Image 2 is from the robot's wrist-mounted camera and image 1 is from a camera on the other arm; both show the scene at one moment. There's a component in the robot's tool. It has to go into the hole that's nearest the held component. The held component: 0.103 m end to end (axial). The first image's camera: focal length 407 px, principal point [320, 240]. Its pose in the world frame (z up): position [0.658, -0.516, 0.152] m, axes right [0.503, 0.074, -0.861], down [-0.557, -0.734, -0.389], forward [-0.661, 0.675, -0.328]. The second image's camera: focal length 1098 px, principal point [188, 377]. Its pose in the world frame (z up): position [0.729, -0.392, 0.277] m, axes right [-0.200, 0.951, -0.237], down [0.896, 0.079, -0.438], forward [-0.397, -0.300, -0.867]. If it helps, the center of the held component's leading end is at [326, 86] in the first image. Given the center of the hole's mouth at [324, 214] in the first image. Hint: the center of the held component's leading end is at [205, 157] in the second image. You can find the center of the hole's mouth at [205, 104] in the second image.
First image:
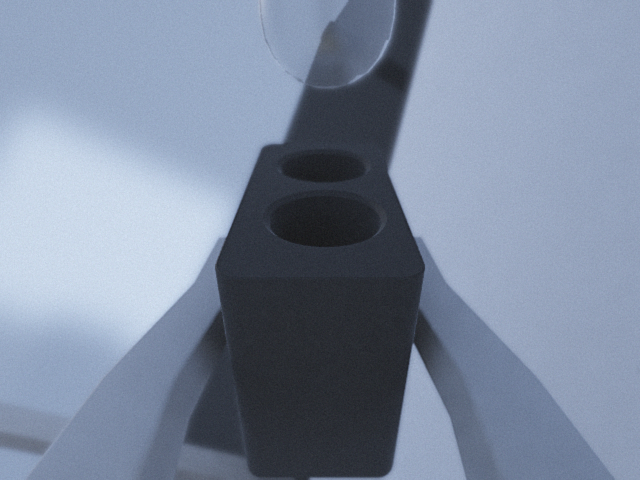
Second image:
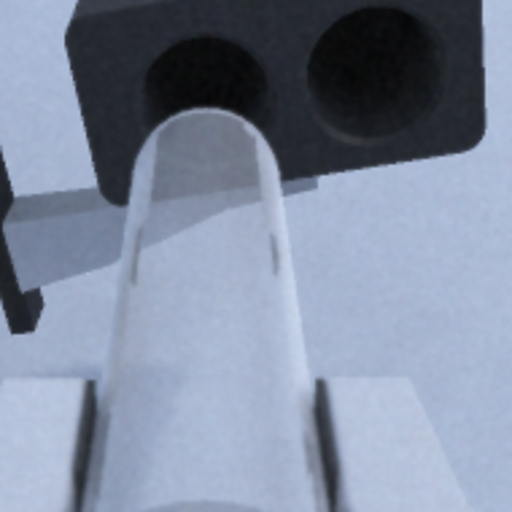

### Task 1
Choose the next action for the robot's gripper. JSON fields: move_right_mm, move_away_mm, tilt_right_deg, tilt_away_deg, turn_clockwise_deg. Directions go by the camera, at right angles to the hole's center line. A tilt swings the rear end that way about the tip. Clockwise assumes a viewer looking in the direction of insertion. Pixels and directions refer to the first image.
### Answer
{"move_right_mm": -0.2, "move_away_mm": 0.0, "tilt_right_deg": 0, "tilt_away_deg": 0, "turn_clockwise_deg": 0}
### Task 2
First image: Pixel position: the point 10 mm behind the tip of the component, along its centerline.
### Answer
[326, 24]
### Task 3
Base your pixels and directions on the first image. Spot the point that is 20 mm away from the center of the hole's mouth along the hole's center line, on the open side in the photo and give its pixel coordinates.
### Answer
[325, 120]
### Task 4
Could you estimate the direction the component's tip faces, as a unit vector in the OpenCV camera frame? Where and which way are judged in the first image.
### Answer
[0.00, 0.86, 0.51]
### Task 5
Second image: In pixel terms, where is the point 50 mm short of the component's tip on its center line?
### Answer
[205, 302]
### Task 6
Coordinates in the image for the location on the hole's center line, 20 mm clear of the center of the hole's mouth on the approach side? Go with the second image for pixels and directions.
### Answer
[205, 143]
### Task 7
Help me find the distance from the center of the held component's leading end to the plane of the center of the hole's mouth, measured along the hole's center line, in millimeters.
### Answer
26.0 mm
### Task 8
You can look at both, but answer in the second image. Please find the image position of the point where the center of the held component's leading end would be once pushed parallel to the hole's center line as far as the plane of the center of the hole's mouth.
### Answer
[205, 105]
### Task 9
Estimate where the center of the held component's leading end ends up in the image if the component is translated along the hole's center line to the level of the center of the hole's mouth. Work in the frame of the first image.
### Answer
[325, 214]
